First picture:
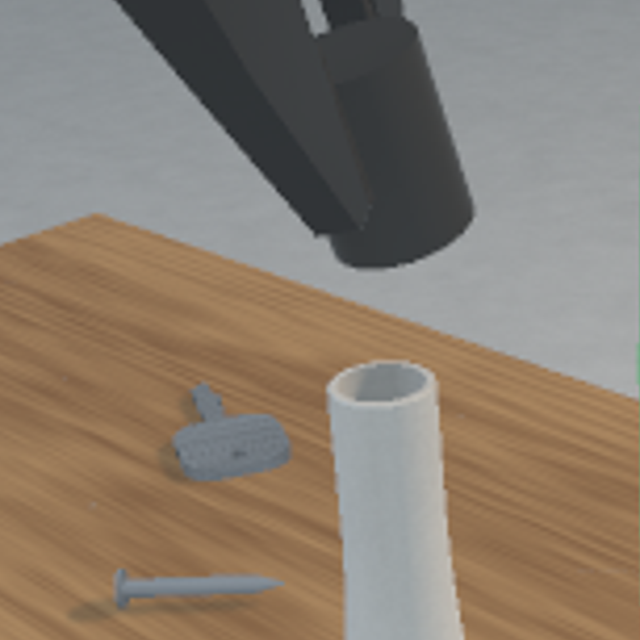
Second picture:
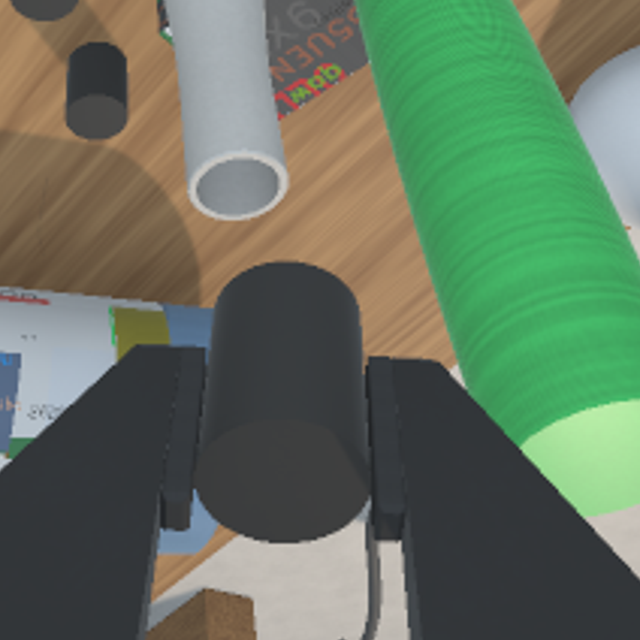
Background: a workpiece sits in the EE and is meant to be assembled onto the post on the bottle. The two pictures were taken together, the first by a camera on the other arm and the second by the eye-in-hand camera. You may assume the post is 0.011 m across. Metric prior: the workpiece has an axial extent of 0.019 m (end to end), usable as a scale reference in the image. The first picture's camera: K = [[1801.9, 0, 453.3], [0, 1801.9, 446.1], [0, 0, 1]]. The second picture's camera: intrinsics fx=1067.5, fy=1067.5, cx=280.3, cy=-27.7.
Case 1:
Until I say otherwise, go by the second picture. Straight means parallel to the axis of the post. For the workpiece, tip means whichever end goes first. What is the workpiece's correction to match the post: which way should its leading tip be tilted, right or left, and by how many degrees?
Left, 7.5 degrees
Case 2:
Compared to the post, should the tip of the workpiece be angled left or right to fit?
Left.
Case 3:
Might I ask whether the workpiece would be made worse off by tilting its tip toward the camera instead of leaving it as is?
No
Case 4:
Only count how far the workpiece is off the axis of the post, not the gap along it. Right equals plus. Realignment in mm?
-3.1 mm
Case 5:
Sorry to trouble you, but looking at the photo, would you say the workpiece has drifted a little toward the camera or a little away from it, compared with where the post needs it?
away
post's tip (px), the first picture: [381, 382]
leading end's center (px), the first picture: [404, 231]
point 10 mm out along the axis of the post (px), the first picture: [373, 289]
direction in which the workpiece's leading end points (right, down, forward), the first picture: [0.28, 0.80, 0.53]
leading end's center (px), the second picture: [286, 317]
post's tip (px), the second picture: [238, 187]
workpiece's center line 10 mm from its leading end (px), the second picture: [284, 396]
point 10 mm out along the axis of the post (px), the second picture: [247, 262]
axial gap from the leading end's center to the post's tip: 14.7 mm
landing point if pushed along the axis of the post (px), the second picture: [269, 203]
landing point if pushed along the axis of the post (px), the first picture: [415, 368]
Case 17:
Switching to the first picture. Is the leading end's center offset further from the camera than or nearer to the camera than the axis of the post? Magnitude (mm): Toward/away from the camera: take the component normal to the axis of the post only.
2.7 mm further
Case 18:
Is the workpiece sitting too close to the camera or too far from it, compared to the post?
Too far
